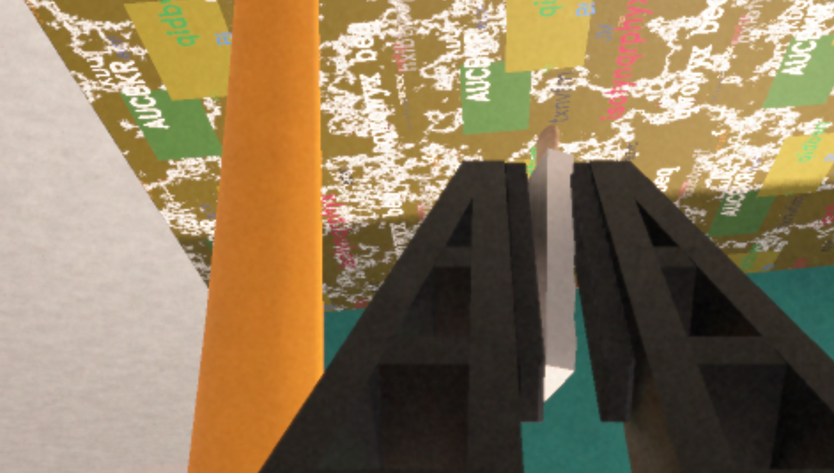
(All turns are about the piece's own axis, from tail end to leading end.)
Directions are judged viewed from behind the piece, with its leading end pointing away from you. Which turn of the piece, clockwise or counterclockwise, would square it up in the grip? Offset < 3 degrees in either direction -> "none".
Counterclockwise
